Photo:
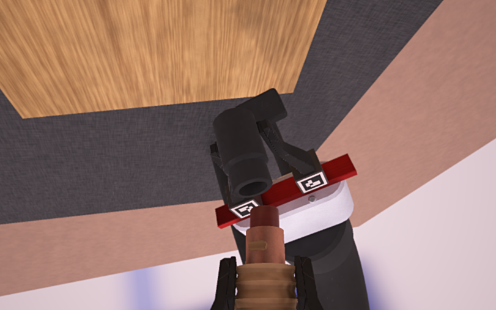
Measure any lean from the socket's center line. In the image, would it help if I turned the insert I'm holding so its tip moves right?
No
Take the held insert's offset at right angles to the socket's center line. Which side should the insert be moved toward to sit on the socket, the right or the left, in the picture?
left
